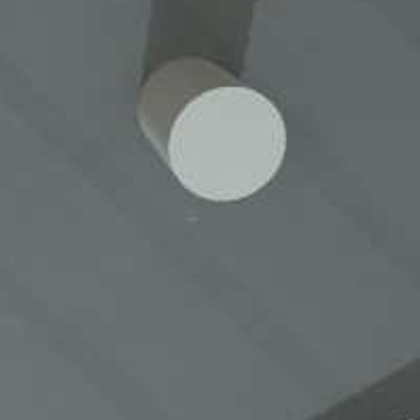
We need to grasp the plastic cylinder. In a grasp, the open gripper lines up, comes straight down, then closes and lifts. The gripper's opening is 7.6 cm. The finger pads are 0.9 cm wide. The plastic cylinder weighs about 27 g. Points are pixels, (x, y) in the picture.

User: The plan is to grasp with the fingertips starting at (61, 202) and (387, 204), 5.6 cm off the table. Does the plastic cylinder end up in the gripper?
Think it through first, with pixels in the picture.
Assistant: Way in: clear.
Between the pads: nothing. They close 0.4 cm short of it.
Answer: No.
